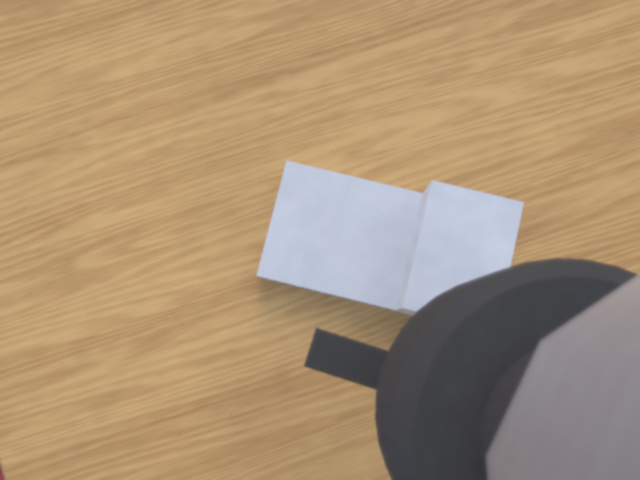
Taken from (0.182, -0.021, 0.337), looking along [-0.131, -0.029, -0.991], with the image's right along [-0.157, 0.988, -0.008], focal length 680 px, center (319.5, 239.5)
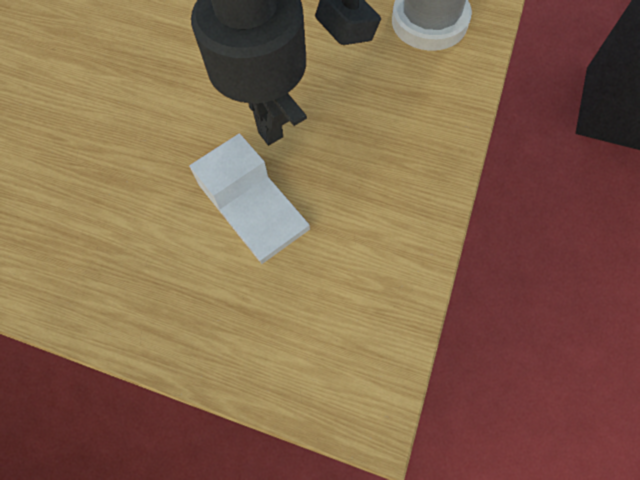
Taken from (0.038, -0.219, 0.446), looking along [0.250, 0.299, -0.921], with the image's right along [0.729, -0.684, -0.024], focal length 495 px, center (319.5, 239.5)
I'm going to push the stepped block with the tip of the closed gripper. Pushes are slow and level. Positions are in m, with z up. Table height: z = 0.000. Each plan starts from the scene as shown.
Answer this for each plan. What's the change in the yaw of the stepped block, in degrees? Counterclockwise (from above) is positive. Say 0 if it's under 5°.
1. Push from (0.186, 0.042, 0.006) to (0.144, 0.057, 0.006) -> 31
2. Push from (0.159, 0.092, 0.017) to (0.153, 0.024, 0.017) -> -14
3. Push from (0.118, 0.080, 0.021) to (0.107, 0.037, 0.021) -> 24
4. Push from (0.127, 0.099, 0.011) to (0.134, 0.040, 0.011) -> 0
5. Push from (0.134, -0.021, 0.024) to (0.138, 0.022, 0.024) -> 0
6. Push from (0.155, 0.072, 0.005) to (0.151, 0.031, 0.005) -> -9
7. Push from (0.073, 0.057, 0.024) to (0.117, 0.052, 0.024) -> -11
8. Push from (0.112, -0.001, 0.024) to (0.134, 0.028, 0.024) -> -18
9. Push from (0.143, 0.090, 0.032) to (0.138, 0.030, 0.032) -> 0
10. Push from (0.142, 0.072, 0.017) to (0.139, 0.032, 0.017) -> 0
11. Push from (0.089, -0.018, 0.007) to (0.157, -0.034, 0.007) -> 50
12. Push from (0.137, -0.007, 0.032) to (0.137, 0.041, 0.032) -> 0
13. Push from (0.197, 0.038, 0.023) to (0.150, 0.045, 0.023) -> 22
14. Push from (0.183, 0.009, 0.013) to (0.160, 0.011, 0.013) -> 0
